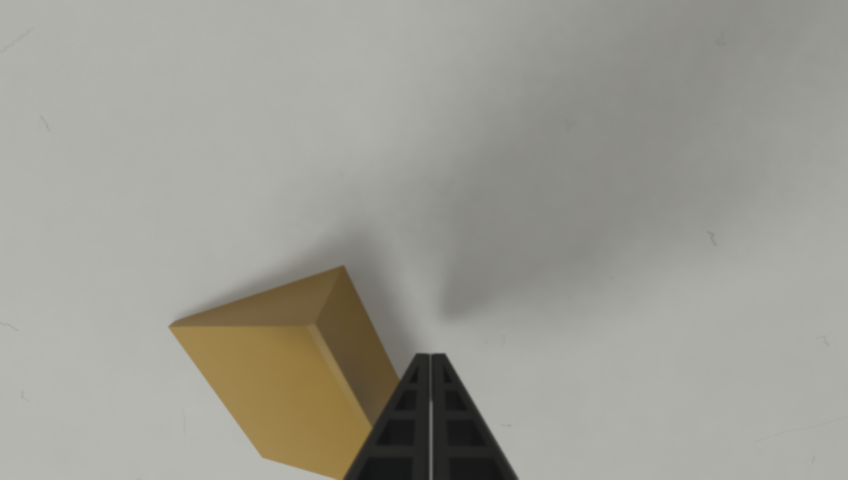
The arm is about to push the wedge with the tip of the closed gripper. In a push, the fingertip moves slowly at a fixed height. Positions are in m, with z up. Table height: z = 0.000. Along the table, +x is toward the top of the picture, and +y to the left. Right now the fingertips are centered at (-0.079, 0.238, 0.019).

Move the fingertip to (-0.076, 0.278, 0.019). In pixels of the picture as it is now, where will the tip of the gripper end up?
(272, 358)

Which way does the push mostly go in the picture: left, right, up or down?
left

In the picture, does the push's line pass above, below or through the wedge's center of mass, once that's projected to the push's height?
Above it

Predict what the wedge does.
It slides, and turns counterclockwise by about 35° (seen from above).

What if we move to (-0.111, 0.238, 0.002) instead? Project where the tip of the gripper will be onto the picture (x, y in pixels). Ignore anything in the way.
(430, 411)
